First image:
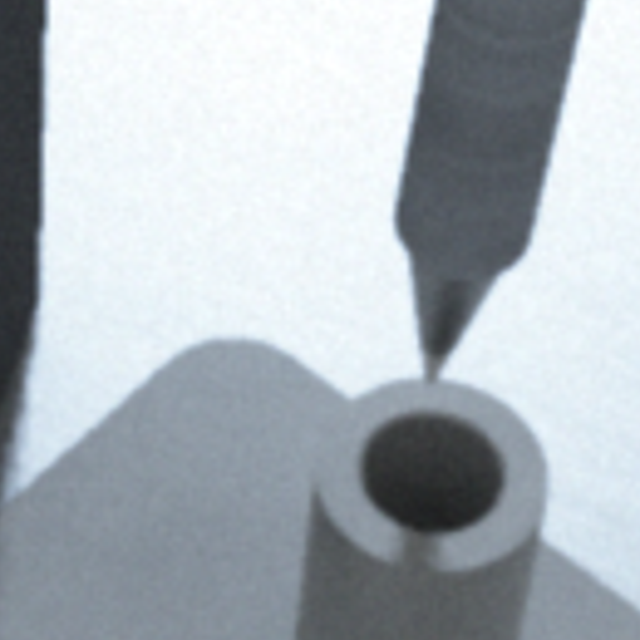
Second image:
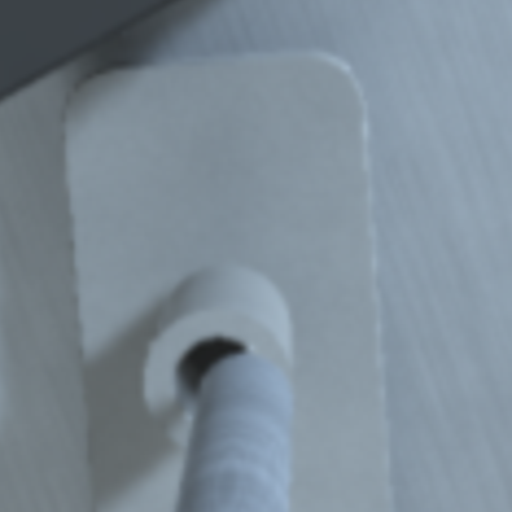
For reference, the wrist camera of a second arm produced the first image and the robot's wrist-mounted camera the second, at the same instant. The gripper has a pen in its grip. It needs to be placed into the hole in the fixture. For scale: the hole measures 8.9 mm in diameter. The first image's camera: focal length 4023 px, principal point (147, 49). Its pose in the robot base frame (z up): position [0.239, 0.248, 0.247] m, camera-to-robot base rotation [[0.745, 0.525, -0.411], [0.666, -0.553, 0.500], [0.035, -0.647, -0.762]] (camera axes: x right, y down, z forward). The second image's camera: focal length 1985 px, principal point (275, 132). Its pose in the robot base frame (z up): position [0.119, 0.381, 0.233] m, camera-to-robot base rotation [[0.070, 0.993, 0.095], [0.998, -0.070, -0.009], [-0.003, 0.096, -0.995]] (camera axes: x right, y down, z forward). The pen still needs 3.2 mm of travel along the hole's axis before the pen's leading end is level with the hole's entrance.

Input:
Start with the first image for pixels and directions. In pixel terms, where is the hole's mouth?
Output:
(432, 472)

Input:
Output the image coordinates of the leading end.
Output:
(430, 377)

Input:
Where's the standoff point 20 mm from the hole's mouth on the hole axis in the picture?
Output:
(462, 280)

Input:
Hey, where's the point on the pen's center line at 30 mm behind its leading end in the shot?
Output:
(490, 91)

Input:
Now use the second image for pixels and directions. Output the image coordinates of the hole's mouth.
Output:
(217, 382)

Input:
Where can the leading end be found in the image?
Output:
(251, 351)

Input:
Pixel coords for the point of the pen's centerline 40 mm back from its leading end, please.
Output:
(235, 483)

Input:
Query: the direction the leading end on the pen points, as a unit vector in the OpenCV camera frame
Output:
[0.02, -0.15, 0.99]

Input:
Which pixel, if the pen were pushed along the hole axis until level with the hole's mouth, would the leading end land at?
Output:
(251, 345)

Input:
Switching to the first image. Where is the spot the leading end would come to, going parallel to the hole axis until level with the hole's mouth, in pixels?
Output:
(425, 406)

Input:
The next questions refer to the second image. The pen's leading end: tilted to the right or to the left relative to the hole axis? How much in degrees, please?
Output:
Right, 1°

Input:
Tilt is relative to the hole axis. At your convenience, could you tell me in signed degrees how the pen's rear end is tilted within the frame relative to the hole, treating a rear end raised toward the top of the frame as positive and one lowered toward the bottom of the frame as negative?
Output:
-3°

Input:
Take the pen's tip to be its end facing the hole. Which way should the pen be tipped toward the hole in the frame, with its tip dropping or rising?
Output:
dropping

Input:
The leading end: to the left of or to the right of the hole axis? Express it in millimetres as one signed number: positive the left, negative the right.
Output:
-3.4

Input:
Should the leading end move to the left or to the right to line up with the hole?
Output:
Left

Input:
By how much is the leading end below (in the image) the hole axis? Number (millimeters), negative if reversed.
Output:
-3.7

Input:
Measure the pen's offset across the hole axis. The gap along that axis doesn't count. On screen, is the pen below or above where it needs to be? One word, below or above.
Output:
above

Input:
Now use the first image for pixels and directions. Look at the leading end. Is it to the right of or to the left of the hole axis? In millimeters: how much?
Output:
Left, 1.0 mm
